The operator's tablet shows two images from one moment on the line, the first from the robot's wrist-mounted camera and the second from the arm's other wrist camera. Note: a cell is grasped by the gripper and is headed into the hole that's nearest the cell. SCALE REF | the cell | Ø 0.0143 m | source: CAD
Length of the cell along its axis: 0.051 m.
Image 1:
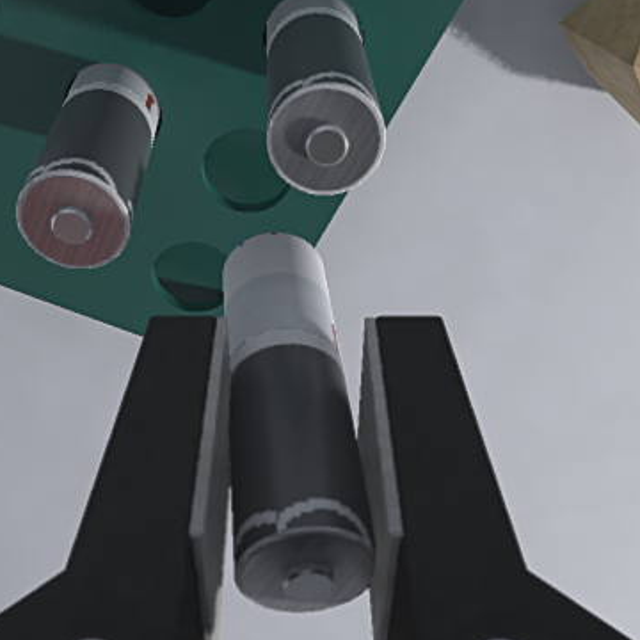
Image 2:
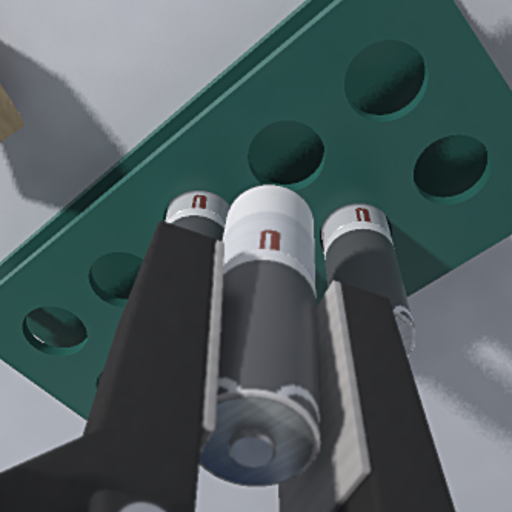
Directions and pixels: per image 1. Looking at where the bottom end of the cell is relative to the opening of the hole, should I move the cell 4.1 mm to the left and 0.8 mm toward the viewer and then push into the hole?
No. Tilt the cell's rear end 4° to the left and 2° toward the viewer, pivoting on its tip. Then make that move, and slide it straight in.

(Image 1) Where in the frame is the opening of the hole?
[248, 172]

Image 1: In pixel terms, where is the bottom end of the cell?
[273, 274]

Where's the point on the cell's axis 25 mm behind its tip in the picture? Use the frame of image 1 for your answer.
[287, 396]

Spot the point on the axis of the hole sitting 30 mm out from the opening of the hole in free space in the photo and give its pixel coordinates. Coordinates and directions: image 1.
[244, 269]

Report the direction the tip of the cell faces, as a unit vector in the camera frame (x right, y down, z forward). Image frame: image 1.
[-0.09, -0.67, 0.74]

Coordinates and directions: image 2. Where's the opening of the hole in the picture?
[286, 157]

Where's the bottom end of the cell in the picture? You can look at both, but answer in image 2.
[270, 224]

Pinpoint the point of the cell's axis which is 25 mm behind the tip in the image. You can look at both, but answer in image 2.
[263, 310]

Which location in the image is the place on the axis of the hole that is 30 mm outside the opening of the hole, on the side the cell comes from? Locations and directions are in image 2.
[290, 237]

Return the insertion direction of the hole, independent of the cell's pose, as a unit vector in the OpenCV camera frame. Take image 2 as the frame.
[0.02, -0.60, 0.80]

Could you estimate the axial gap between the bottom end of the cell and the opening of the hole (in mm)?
30.0

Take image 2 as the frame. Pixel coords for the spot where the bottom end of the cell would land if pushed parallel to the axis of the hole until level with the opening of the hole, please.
[269, 145]

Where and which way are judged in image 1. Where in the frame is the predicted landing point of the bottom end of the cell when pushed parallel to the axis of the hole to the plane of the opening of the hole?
[272, 176]

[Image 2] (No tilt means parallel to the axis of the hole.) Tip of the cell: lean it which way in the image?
Left

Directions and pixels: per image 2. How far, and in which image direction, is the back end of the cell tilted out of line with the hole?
2° to the left
